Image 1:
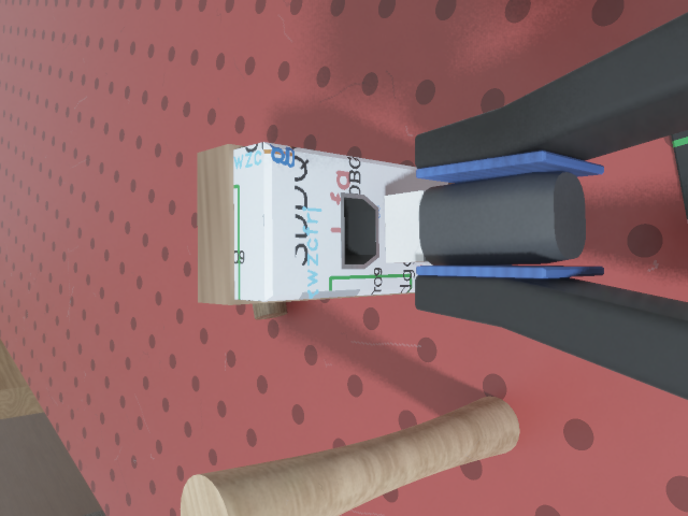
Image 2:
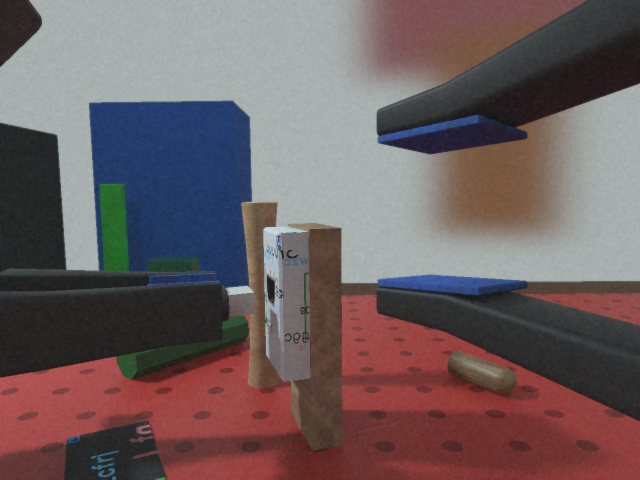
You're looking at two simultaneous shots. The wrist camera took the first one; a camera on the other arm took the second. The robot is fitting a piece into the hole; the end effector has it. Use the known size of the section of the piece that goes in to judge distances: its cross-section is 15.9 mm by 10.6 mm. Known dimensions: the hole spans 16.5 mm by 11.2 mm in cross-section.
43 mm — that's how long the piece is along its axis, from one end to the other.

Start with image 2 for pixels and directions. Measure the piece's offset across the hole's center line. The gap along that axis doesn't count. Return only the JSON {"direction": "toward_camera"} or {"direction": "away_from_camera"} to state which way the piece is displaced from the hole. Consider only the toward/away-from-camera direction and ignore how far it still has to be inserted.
{"direction": "away_from_camera"}
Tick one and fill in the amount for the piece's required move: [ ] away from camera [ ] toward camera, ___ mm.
Toward camera, 0.8 mm
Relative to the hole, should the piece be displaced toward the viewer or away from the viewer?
Toward the viewer
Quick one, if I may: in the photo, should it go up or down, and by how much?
Up, 4.1 mm
